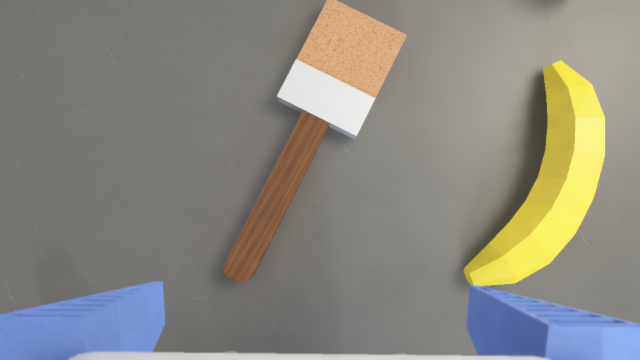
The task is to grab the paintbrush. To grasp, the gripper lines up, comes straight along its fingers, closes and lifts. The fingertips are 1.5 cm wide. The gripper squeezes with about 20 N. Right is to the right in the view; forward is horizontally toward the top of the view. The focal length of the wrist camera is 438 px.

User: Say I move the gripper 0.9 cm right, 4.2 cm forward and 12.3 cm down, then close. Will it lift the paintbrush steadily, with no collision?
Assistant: Yes

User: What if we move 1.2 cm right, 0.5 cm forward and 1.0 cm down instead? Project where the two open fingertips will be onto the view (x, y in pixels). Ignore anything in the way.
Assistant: (209, 283) and (492, 286)

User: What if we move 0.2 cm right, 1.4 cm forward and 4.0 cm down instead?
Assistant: (204, 247) and (439, 250)

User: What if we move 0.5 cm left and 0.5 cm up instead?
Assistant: (142, 306) and (457, 309)

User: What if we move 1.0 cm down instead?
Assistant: (174, 296) and (457, 299)

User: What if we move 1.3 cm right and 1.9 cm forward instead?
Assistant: (206, 243) and (507, 247)

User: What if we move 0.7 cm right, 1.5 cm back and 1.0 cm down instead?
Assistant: (194, 341) and (480, 344)

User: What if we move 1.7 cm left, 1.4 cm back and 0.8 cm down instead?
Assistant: (121, 338) and (410, 341)
